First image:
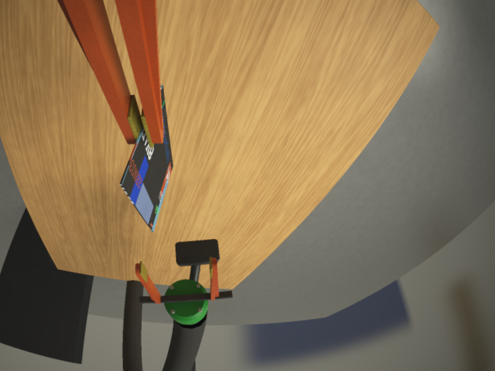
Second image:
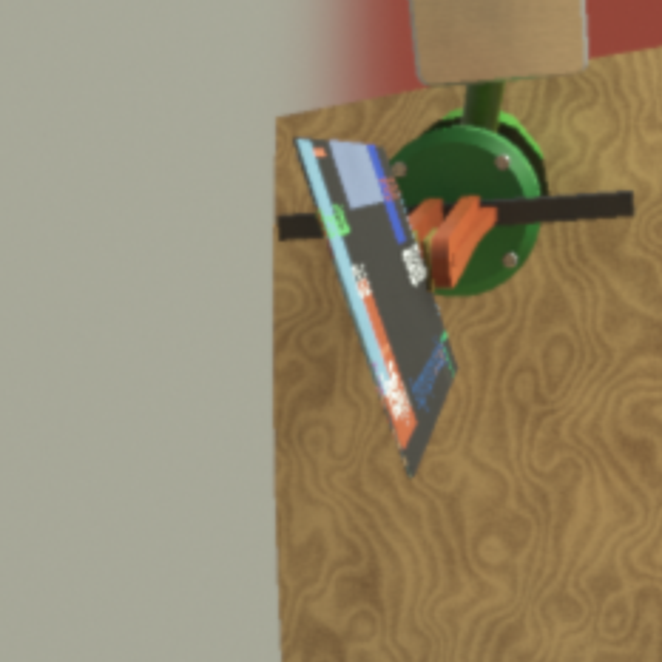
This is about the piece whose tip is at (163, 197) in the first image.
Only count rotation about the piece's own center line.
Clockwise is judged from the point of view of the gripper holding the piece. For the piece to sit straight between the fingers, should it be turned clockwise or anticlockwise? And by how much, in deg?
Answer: Anticlockwise, 14 degrees
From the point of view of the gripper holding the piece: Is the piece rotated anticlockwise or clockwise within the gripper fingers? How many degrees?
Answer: Clockwise, 14 degrees
